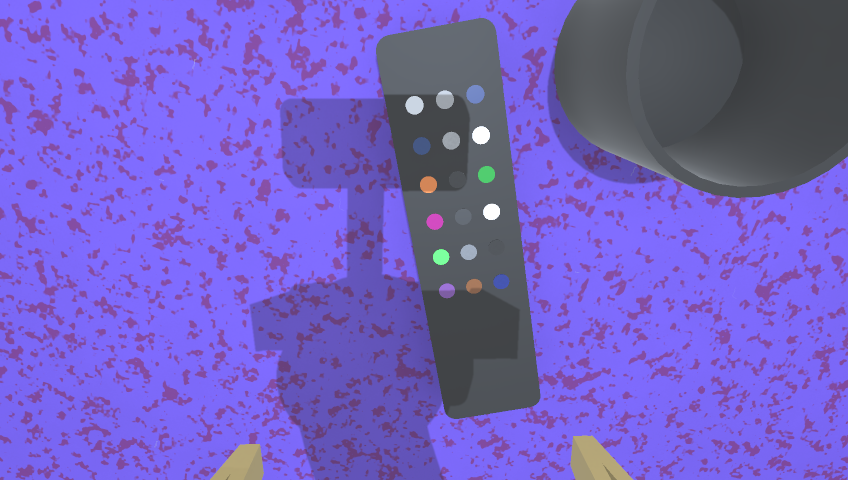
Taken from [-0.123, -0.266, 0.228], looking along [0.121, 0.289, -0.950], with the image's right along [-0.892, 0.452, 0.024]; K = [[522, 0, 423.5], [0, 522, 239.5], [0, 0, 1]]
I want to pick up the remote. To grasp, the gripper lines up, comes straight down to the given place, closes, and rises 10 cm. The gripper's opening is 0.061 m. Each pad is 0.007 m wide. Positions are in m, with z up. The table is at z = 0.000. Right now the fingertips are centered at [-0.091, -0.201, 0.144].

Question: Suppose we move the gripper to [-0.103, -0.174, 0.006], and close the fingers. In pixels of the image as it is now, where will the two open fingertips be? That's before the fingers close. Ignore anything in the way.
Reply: [397, 277] and [530, 275]

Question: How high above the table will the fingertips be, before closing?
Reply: 0.006 m

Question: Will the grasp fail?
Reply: No

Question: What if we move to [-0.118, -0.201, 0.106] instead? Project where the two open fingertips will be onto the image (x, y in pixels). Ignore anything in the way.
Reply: [390, 313] and [624, 308]

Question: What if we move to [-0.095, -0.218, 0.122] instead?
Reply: [262, 328] and [531, 322]
